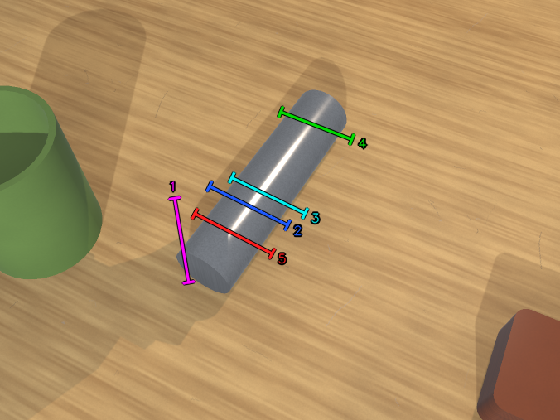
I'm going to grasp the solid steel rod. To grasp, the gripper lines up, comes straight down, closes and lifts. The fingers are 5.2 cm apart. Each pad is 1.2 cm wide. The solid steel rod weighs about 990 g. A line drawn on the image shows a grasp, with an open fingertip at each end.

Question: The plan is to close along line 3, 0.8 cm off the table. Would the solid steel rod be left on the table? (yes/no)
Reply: no
